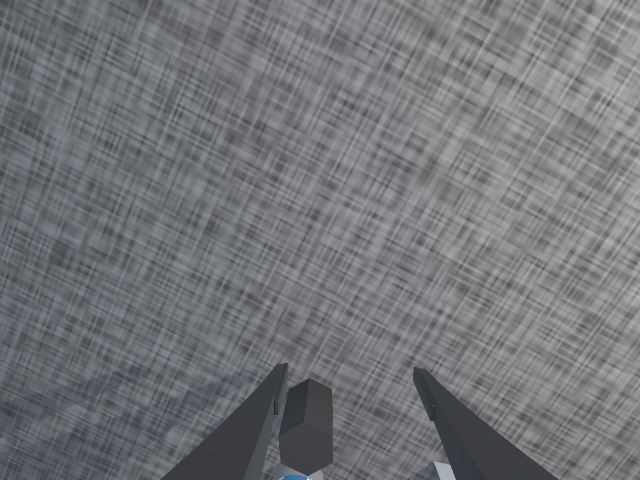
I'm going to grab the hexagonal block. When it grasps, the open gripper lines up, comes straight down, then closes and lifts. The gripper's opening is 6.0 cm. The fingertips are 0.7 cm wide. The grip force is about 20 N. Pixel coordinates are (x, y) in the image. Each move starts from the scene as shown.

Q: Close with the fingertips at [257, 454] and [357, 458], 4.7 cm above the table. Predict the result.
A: The fingers miss it, and close on air.

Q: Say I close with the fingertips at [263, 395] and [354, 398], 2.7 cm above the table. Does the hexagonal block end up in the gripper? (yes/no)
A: no

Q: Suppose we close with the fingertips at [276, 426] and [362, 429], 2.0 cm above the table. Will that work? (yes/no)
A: yes

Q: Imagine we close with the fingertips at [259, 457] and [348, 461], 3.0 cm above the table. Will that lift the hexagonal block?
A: No
